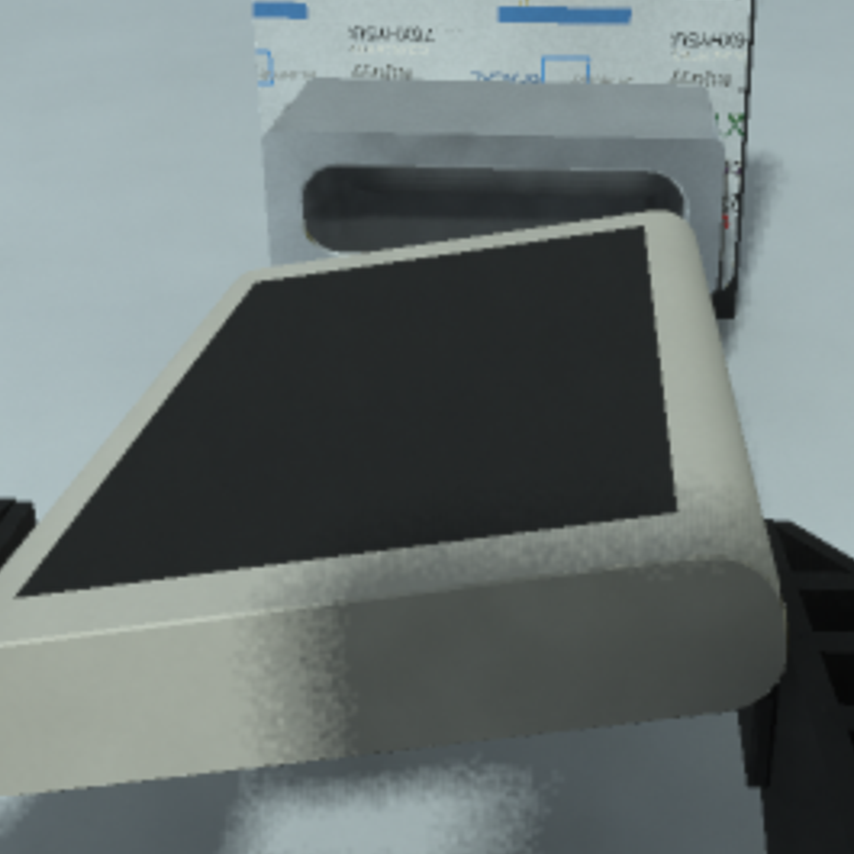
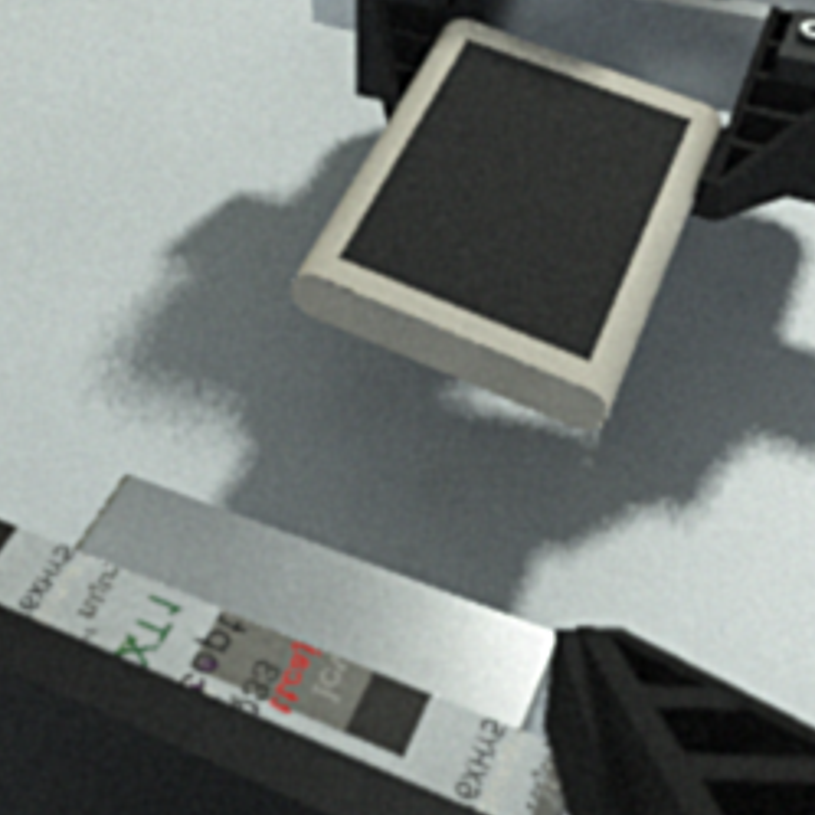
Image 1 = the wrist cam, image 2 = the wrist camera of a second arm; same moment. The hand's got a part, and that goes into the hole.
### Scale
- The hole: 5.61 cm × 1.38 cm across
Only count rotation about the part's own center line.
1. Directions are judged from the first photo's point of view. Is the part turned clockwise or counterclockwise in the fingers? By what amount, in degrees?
Counterclockwise, 10°
